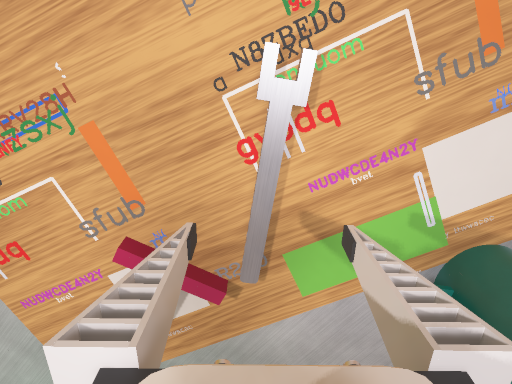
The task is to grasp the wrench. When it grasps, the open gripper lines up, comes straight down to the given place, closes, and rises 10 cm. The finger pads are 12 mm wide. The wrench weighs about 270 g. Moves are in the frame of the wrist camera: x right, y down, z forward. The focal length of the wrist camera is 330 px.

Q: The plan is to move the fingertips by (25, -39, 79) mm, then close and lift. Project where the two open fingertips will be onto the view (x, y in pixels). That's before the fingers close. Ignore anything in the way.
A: (247, 170) and (347, 171)

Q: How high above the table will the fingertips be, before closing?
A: 5 mm

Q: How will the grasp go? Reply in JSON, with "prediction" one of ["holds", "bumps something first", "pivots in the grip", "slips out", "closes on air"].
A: {"prediction": "holds"}

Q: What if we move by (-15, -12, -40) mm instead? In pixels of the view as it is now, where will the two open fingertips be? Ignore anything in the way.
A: (143, 216) and (330, 218)

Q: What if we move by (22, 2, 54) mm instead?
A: (241, 225) and (352, 227)

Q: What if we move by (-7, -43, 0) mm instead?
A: (183, 152) and (329, 155)

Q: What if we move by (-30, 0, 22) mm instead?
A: (153, 227) and (283, 229)

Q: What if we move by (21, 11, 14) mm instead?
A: (236, 248) and (371, 250)

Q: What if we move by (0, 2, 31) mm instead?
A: (205, 229) and (329, 231)

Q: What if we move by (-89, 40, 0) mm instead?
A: (32, 305) and (178, 307)

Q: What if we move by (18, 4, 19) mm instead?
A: (232, 234) and (363, 236)
